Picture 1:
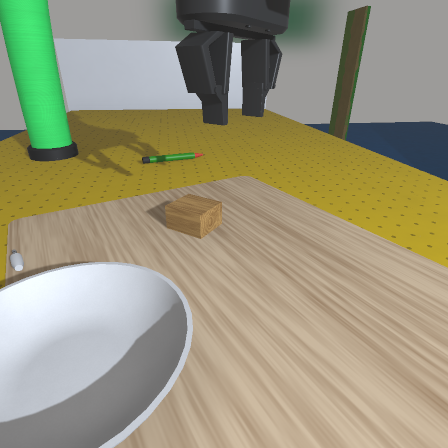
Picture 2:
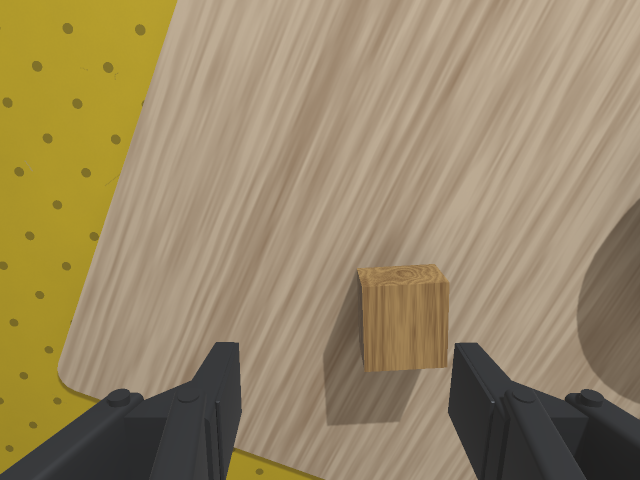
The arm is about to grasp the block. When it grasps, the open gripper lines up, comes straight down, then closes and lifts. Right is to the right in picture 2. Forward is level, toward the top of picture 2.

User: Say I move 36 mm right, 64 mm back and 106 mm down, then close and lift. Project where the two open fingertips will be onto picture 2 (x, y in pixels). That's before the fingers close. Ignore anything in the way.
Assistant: (340, 370) and (449, 370)

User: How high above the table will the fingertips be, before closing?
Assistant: 7 mm

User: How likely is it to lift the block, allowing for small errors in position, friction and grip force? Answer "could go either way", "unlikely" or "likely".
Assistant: unlikely

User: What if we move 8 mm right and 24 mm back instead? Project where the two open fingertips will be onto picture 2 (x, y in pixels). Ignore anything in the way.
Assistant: (271, 446) and (471, 446)

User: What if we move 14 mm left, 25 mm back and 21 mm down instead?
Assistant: (211, 406) and (386, 406)

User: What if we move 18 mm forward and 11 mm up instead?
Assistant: (230, 340) and (469, 341)

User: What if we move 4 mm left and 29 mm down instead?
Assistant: (242, 330) and (415, 330)
